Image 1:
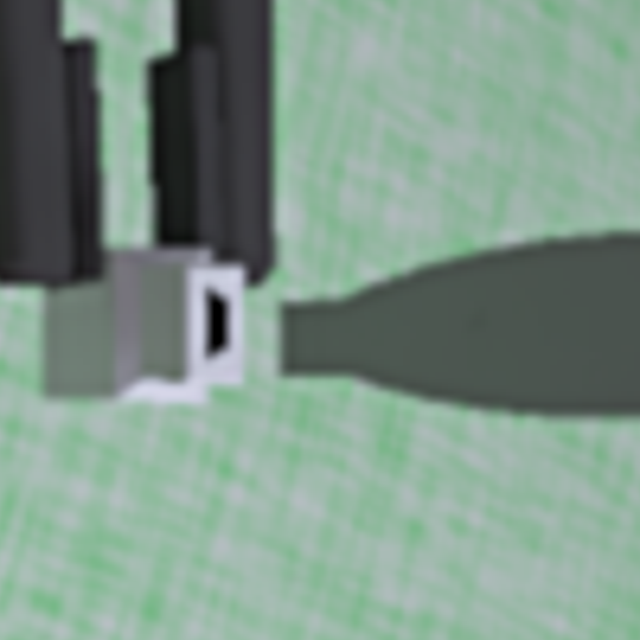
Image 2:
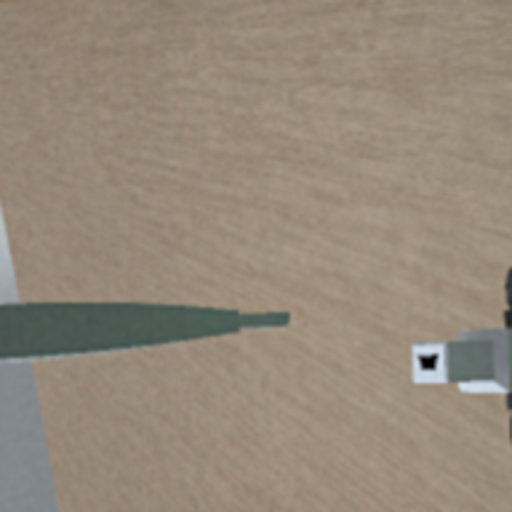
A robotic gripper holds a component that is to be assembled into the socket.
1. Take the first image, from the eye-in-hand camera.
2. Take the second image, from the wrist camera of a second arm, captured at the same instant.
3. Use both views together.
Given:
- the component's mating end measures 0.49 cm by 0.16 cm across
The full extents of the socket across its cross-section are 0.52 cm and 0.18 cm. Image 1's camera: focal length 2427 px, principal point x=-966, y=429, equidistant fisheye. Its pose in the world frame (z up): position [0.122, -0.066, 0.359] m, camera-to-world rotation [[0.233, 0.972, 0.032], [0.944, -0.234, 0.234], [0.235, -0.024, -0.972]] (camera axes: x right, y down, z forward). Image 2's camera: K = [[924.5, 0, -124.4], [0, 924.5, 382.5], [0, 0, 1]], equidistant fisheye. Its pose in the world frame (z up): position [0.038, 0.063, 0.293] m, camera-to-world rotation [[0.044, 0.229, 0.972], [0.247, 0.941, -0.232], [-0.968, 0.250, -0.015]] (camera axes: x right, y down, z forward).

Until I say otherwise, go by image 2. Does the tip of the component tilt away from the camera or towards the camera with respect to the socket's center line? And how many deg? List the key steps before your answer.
If it were straight, the component would be seen about 67° from end-on
It's seen about 66° from end-on
Its tail end leans 67 - 66 = 1° towards the camera, so its tip points away from the camera
Answer: 1° away
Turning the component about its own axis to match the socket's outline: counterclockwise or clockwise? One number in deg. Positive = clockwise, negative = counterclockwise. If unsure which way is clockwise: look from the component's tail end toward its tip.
2
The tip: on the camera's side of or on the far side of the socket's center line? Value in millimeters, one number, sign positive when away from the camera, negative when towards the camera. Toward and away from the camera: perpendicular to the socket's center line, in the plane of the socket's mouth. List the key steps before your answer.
Image 2: tip at x=283, y=320, socket at x=428, y=362
Image 1: tip at x=288, y=339, socket at x=217, y=323
Let g be the gap along the axis, d the offset away from image 2's camera, and s the offset downward in image 2
s ≈ -5.6 mm
In image 2 it looks 17.8 mm out along the axis: 0.85 g + 0.53 d + 0.01 s = 17.8
In image 1 it looks 1.1 mm across the axis (down is positive): 1.0 d + 0.06 s = 1.1
Solving: g = 20.1 mm, d = 1.4 mm
Answer: 1.4
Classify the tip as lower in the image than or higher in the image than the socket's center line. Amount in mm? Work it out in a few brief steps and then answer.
Tip at x=283, y=320, socket at x=428, y=362
Gap along the axis ≈ 20.2 mm
Pushed straight in, it lands at x=421, y=318
Its miss has a component of 44.2 px up in the image
Scale that way ≈ 7.9 px/mm
Offset = 44.2 / 7.9 = 5.6 mm
Answer: 5.6 mm higher
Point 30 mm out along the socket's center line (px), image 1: x=440, y=318
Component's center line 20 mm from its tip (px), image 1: x=465, y=332
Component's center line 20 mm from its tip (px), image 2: x=127, y=327
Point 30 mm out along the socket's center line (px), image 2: x=213, y=368
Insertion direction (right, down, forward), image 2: [1.00, -0.03, -0.04]
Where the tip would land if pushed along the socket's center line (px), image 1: x=150, y=340
